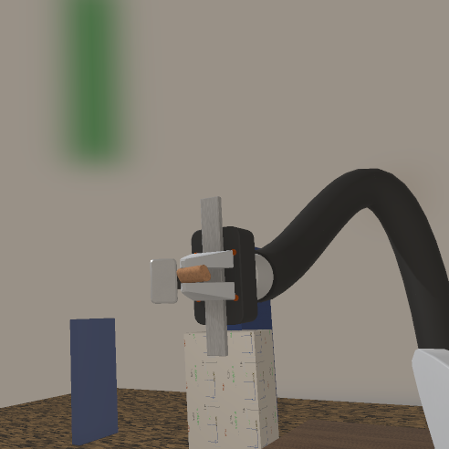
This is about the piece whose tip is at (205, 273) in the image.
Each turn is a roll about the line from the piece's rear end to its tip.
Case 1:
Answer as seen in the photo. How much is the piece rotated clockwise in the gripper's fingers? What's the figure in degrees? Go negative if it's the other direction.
-25.4

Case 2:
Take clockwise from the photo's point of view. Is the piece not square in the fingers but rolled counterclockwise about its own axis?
yes

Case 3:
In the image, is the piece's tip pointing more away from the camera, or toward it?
toward

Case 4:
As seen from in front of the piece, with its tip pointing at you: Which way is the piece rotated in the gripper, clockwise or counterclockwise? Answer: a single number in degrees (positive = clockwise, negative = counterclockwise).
-25.4

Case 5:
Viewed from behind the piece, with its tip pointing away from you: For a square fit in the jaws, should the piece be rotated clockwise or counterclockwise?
counterclockwise
